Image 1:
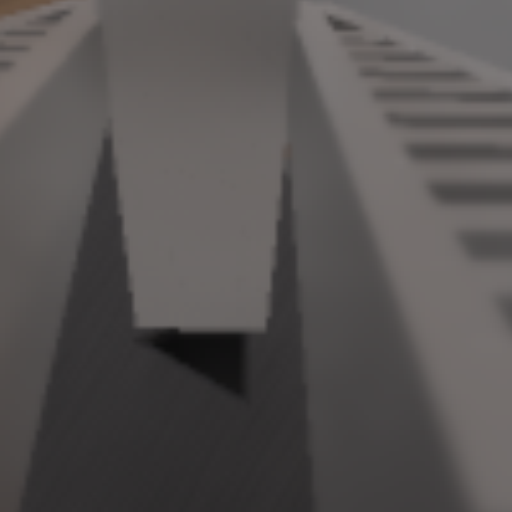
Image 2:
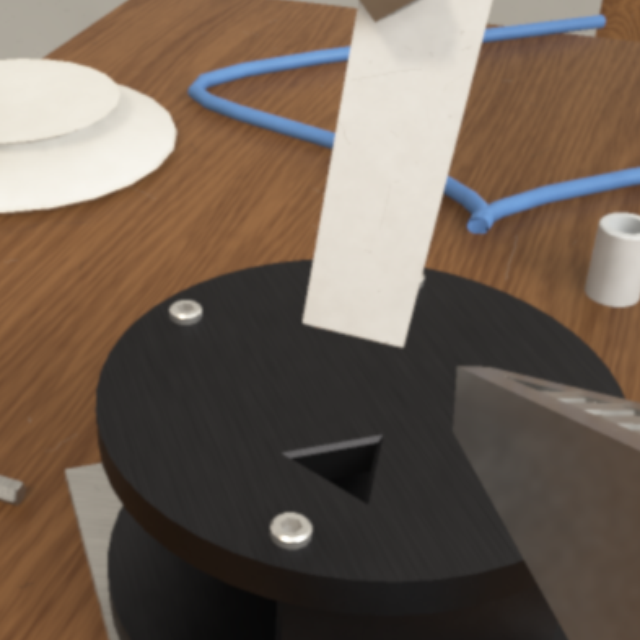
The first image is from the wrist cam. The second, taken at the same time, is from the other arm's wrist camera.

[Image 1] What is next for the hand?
Tilt the held component's rear end 8° down in the image, pivoting on its bottom. Roll it 29° clockwise, as seen from its rear end. Then slide it straight in.
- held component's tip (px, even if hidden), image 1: (202, 297)
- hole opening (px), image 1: (209, 341)
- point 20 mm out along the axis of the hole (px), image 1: (205, 313)
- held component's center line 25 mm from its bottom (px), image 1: (201, 218)
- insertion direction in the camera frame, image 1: [0.03, 0.41, 0.91]
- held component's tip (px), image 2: (356, 322)
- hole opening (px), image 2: (344, 463)
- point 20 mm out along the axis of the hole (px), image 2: (352, 369)
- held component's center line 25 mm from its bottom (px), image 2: (385, 190)
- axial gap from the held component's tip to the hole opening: 29 mm
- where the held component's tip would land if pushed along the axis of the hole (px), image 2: (344, 463)
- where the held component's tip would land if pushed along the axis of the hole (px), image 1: (209, 340)
